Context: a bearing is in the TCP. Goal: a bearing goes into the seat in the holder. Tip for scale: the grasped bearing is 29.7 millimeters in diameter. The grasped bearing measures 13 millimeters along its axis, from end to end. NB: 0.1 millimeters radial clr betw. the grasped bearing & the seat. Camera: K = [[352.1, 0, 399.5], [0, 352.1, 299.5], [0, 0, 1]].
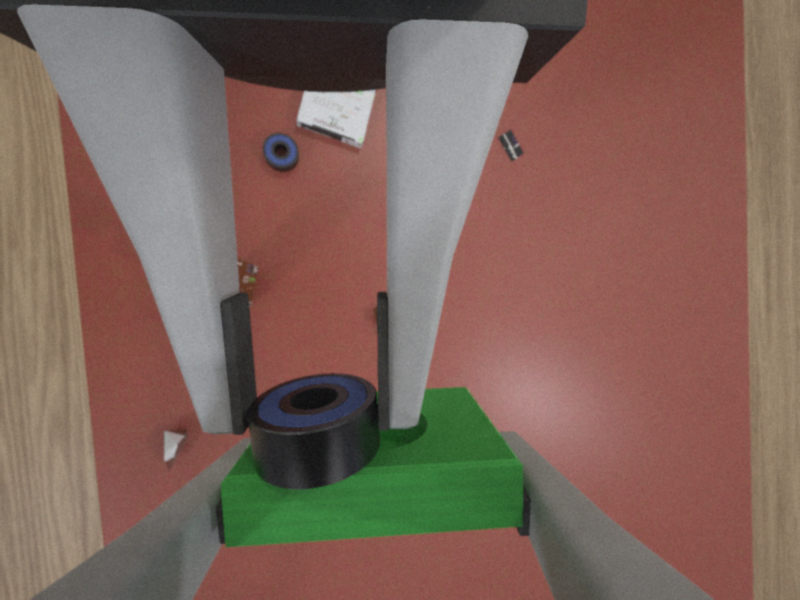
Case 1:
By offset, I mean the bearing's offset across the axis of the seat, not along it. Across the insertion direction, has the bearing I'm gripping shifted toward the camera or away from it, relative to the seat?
It has shifted toward the camera.
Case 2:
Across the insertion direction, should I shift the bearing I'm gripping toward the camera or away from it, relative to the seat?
I should shift it away from the camera.
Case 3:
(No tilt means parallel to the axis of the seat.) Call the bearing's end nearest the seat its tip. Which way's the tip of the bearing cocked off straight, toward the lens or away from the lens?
Away
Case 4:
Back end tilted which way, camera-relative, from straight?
Toward the camera.
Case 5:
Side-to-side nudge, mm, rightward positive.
14.7 mm
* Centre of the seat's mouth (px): (375, 424)
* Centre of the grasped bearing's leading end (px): (319, 445)
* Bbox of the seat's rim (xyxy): [322, 403, 427, 451]
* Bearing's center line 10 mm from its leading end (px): (315, 407)
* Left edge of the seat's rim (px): (322, 429)
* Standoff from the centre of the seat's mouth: 1.7 mm
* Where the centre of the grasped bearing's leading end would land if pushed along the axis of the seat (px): (319, 452)
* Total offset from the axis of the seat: 19.3 mm
